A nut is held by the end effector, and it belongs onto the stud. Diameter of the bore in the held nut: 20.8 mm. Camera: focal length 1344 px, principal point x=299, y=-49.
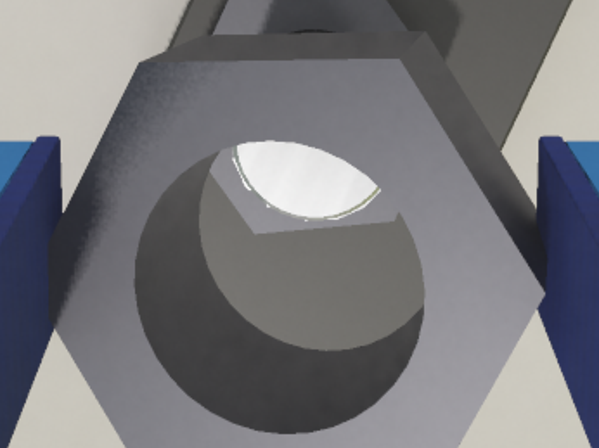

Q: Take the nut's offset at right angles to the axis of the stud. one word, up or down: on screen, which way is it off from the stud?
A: up

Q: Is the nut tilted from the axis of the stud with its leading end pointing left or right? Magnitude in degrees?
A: Right, 11°

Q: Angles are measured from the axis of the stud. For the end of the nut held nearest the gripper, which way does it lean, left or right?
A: left

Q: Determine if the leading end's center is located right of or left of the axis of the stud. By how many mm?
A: 0.0 mm

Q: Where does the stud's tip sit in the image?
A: x=315, y=139

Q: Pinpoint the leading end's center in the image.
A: x=320, y=226

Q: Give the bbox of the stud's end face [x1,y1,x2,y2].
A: [236, 61, 393, 216]

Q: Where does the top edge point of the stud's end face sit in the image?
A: x=315, y=61

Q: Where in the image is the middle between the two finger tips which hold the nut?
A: x=299, y=218

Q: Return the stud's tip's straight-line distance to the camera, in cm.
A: 15.6 cm

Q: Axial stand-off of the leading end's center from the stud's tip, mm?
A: Can't tell exactly from nearly end-on: about 31 to 47 mm. A side view would help.

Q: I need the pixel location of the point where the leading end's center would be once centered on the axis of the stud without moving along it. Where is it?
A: x=321, y=242

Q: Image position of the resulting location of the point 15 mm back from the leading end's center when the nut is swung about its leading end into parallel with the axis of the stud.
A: x=324, y=280

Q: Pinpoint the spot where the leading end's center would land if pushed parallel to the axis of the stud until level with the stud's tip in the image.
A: x=314, y=128
